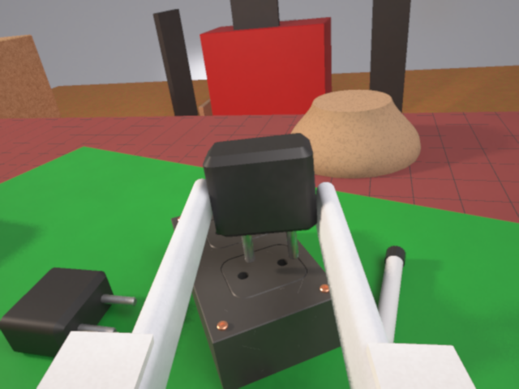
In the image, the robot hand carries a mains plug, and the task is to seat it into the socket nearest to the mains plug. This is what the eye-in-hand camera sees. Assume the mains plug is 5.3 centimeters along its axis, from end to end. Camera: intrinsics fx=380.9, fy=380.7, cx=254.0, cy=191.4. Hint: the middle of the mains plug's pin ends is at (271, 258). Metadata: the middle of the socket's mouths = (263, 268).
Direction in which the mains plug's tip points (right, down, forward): [0.13, 0.89, 0.44]
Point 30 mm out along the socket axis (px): (255, 212)
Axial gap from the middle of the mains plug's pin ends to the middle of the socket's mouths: 6.0 mm
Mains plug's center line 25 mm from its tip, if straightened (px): (266, 210)
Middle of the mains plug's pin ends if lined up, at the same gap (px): (261, 258)
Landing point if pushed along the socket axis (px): (273, 269)

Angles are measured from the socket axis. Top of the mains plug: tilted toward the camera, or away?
Away

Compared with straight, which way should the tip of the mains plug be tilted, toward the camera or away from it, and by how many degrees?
Away from the camera, 3°

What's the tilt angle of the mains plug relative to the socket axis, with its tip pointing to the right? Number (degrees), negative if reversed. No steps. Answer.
1

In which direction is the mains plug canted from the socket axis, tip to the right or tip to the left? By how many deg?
1 degree right

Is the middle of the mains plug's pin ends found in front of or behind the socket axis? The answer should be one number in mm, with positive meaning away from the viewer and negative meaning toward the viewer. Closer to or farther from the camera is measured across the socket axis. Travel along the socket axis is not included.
-1.0

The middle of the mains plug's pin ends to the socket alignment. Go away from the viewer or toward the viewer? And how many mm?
1.0 mm away

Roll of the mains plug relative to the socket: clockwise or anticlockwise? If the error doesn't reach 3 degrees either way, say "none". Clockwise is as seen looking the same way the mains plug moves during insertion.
Clockwise

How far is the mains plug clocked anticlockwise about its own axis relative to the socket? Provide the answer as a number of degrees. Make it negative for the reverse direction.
-22
